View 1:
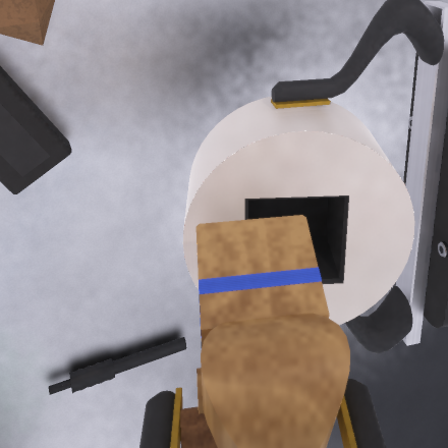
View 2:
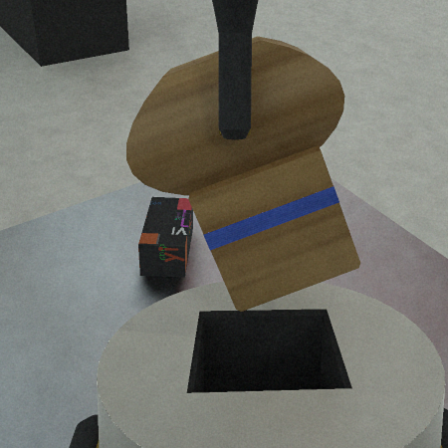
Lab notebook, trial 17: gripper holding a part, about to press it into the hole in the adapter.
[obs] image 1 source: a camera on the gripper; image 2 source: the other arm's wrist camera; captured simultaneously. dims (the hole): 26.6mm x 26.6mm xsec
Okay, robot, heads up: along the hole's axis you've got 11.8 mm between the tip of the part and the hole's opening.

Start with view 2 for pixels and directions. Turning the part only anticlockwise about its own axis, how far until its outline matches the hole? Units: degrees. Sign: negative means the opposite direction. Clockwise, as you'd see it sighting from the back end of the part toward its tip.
0
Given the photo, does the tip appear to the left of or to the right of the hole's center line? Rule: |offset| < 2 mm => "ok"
Right
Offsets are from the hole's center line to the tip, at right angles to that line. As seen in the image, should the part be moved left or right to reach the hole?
Left
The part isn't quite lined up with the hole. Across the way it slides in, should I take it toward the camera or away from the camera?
toward
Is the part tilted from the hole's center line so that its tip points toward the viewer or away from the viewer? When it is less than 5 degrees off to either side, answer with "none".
Away
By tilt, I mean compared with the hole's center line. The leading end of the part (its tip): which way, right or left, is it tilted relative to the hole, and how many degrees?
Right, 21°
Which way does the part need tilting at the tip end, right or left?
Left
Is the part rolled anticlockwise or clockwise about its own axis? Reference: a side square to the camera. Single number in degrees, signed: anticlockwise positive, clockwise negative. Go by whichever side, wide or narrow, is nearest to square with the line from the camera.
-4
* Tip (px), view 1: (249, 249)
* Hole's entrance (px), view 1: (296, 242)
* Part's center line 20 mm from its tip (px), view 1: (259, 326)
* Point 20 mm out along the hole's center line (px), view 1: (306, 289)
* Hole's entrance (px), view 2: (266, 345)
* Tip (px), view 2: (293, 260)
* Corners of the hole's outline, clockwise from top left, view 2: (203, 313), (322, 311), (345, 385), (193, 389)
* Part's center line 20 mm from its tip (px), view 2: (262, 180)
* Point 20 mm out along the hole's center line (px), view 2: (268, 249)
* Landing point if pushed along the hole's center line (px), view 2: (292, 310)
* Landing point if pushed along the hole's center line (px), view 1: (247, 224)
